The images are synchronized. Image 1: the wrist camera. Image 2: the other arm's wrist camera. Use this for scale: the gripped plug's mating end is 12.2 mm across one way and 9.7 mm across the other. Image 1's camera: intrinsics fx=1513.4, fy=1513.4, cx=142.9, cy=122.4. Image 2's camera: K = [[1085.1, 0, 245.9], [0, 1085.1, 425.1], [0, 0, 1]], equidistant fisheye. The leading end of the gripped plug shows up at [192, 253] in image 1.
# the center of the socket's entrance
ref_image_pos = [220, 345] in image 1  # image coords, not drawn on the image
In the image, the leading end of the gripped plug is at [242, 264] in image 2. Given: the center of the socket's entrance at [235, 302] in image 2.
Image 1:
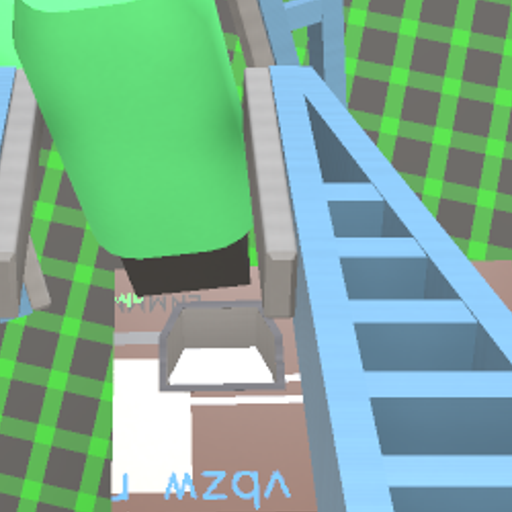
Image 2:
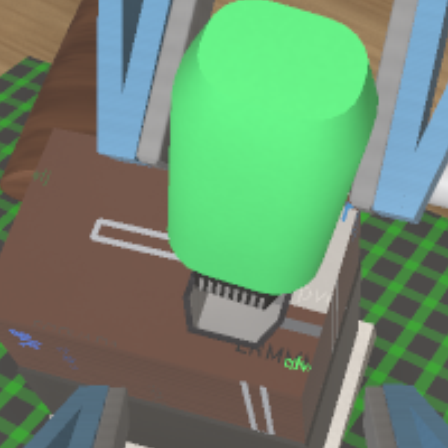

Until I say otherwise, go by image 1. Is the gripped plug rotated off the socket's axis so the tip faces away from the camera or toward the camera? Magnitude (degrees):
0 degrees

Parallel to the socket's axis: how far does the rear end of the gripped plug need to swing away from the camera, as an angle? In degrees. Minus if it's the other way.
0

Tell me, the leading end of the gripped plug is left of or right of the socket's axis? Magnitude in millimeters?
left, 3 mm

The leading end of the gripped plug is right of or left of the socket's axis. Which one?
left

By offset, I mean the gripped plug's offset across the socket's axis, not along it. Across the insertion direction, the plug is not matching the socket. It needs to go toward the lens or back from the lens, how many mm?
Toward the lens, 2 mm.

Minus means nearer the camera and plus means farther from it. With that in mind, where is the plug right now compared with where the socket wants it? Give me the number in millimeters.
+2 mm

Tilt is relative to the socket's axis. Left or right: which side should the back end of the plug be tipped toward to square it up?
Right

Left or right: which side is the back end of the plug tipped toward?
Left

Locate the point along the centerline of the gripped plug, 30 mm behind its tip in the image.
[133, 77]

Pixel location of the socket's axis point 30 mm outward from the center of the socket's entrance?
[218, 195]

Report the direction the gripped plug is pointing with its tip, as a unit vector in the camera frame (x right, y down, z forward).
[0.21, 0.61, 0.77]

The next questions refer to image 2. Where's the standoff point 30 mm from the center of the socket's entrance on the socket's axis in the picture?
[212, 194]

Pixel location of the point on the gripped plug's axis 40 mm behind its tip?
[276, 91]

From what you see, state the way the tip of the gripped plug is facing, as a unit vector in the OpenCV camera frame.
[-0.08, 0.24, 0.97]

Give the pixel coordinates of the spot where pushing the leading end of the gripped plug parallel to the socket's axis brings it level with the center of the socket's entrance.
[251, 318]

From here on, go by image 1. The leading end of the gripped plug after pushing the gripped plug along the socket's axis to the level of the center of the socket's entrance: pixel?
[195, 332]

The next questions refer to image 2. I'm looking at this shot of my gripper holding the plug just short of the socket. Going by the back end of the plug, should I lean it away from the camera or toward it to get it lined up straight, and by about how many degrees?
Away from the camera, 5°
